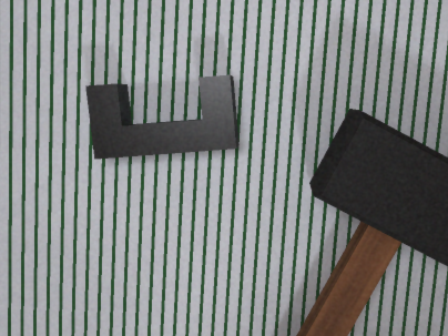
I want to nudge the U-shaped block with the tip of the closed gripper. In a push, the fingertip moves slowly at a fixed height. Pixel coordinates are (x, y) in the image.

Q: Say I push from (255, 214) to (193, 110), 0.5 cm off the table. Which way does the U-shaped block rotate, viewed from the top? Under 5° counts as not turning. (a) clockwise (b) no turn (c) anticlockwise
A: c
